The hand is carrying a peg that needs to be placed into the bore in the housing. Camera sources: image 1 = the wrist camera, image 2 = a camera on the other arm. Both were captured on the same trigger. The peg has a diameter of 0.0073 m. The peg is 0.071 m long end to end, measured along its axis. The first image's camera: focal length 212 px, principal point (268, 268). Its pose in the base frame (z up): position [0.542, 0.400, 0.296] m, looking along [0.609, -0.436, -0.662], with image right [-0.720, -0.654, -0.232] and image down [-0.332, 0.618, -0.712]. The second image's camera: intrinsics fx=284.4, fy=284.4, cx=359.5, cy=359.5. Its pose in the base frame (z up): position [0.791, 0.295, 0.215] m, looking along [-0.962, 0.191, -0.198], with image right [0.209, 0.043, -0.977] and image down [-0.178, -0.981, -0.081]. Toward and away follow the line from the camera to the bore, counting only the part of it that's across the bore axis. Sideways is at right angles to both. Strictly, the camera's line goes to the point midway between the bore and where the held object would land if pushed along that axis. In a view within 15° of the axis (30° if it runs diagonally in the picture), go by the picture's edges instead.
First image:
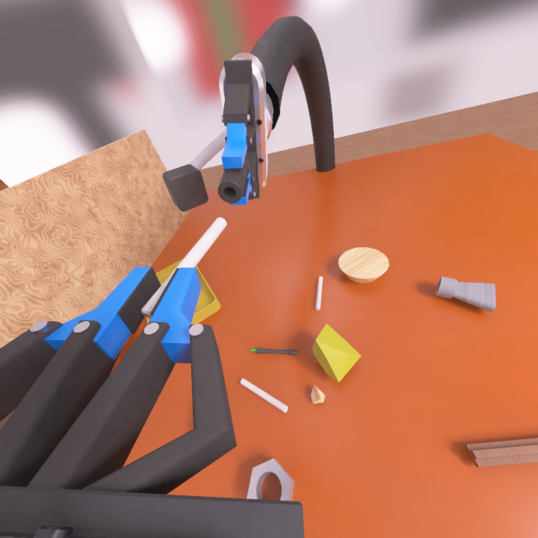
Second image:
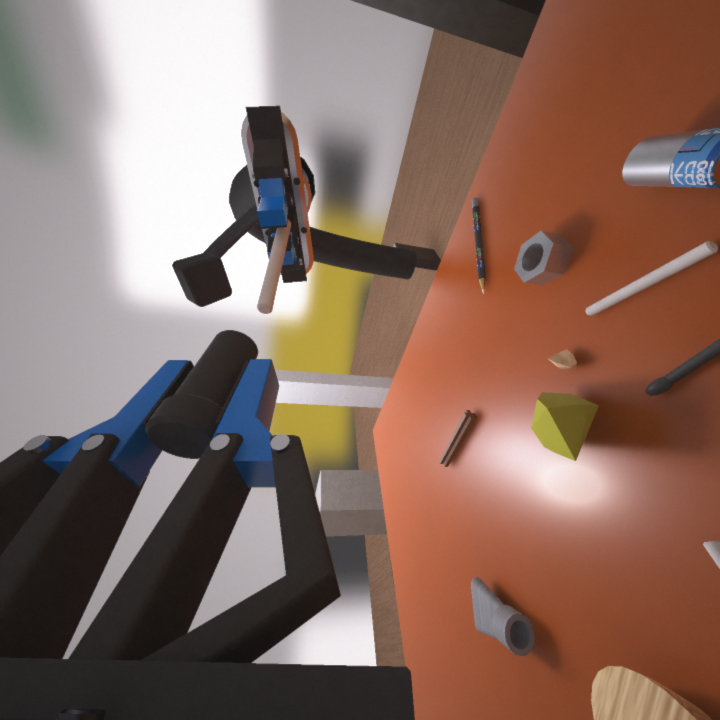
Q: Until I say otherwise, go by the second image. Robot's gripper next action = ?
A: Swing the peg's rear end 11° right and 14° farther from the camera, pivoting on its tip. Move the peg 2 mm left and 4 mm farther from the camera. Then push it straight in.
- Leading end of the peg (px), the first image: (222, 221)
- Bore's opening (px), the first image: (229, 192)
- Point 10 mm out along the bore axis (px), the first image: (227, 200)
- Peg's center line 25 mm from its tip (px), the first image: (201, 247)
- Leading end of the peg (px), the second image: (264, 310)
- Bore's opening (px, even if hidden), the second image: (236, 347)
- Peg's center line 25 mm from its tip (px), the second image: (272, 274)
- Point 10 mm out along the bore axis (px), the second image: (244, 333)
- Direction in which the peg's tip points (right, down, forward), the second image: [0.00, 0.84, -0.54]
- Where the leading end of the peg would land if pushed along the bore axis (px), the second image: (245, 344)
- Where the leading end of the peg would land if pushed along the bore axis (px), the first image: (228, 198)
